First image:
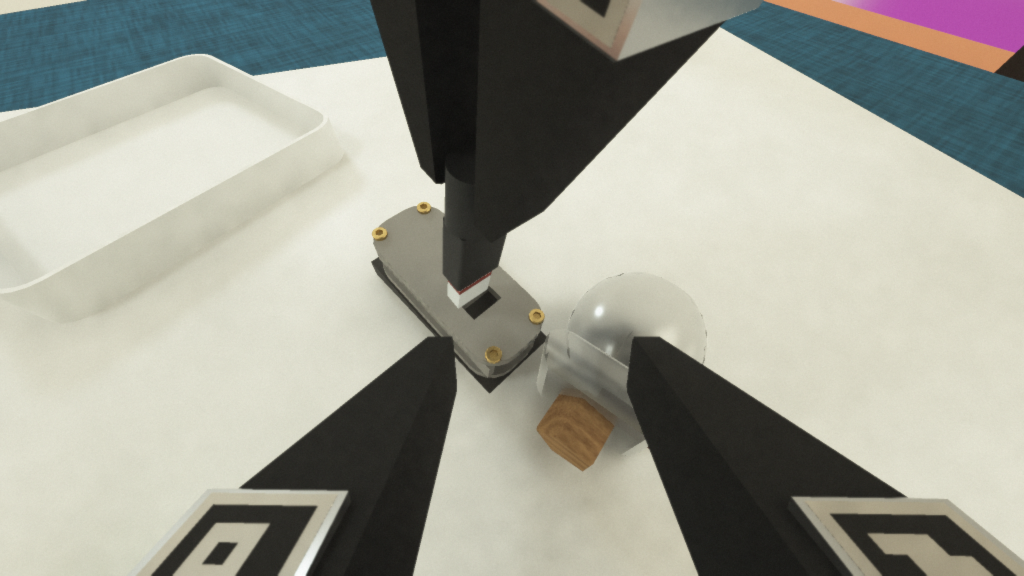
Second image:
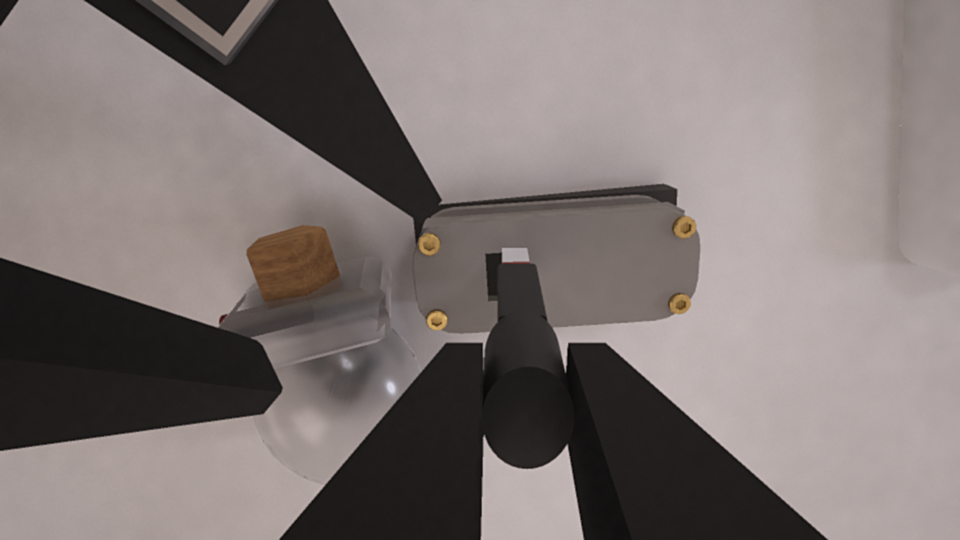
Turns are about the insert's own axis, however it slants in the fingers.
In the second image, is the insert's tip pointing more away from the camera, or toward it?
away
